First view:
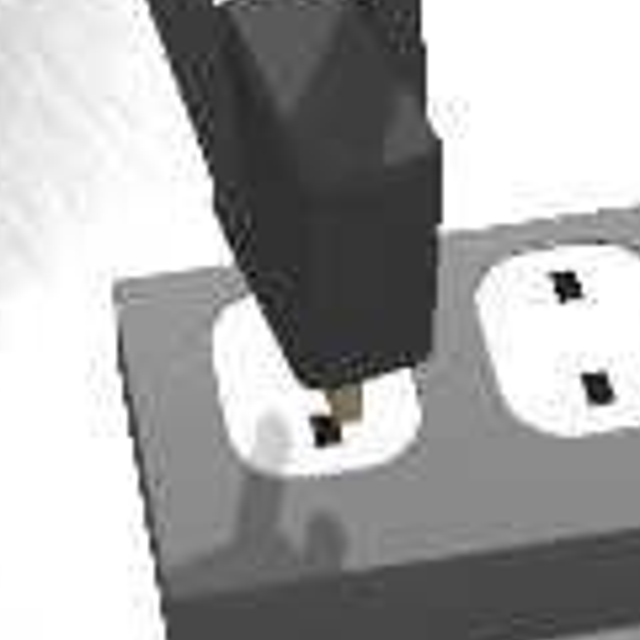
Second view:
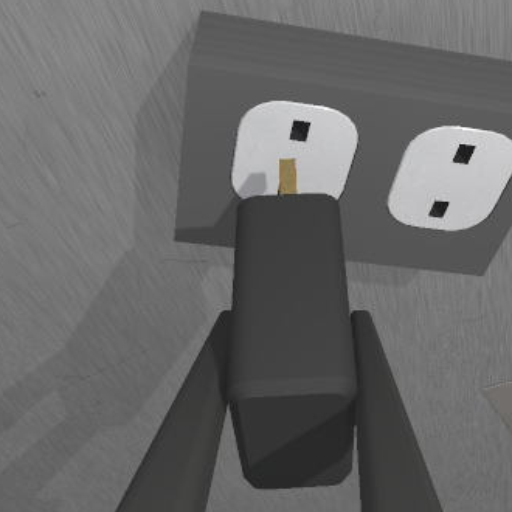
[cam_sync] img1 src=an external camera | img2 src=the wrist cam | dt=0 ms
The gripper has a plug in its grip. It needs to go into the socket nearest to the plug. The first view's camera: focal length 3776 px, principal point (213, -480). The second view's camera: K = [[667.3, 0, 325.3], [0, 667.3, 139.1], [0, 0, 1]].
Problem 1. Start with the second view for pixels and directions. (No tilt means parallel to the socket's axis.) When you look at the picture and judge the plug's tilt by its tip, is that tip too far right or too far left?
The tip is too far left.
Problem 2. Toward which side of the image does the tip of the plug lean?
Left
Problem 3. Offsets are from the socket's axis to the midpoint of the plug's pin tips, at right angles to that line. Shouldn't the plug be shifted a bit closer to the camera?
Yes
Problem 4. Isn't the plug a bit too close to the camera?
No
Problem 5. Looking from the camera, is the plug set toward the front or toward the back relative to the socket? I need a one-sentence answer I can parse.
It is set toward the back.
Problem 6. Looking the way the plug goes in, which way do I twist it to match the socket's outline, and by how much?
Clockwise, 11.4°
